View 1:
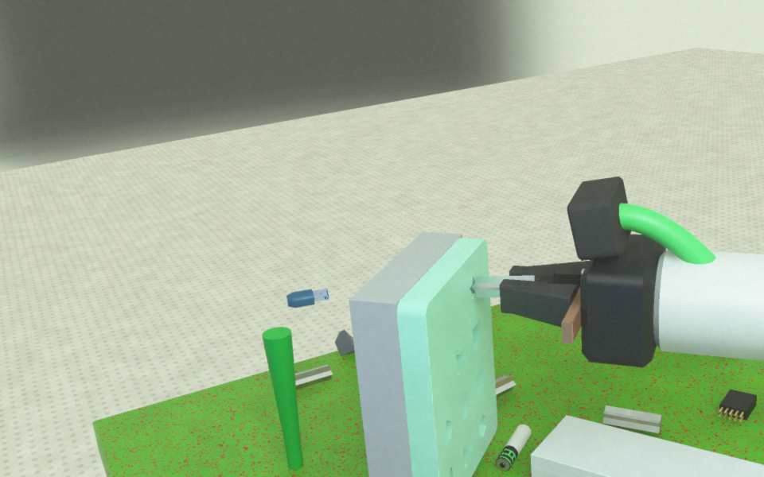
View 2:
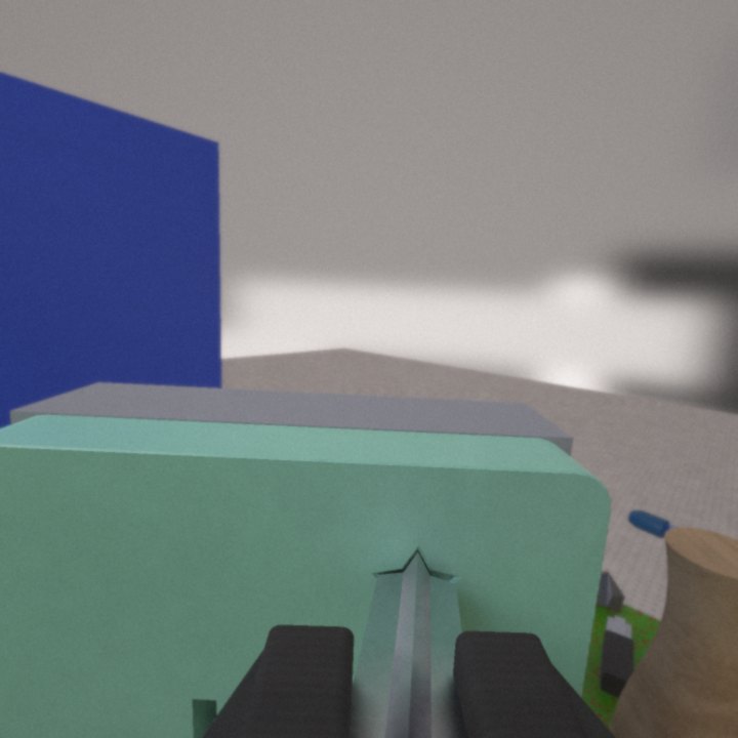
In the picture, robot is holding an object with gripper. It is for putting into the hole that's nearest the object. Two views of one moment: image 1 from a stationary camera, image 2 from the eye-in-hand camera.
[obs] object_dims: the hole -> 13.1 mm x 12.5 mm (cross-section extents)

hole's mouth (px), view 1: (473, 287)
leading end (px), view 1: (477, 286)
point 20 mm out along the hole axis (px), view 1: (505, 290)
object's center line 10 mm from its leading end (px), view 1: (492, 286)
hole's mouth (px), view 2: (415, 588)
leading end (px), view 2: (415, 591)
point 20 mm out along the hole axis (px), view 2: (432, 699)
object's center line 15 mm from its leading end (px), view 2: (412, 655)
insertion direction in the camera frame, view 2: [0.00, -0.17, 0.98]
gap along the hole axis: 2.2 mm
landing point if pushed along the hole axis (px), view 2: (414, 582)
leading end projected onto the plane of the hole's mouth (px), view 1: (473, 286)
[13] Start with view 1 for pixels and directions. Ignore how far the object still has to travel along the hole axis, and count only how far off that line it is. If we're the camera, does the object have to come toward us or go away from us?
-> away from us
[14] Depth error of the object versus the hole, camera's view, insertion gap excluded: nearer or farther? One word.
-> nearer
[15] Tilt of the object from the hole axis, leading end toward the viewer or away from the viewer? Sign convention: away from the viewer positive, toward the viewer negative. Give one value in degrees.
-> 11
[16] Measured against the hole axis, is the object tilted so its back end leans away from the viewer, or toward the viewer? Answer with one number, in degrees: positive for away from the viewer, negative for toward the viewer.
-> -11
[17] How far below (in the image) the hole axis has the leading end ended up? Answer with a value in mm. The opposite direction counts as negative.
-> -0.8
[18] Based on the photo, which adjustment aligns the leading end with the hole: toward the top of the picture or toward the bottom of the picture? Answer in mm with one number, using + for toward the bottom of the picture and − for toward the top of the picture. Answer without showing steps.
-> 0.8
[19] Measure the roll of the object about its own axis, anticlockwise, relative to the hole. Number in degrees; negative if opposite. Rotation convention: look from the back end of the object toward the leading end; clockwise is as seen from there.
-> 1
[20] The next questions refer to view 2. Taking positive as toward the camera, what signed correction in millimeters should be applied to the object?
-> -1.1 mm
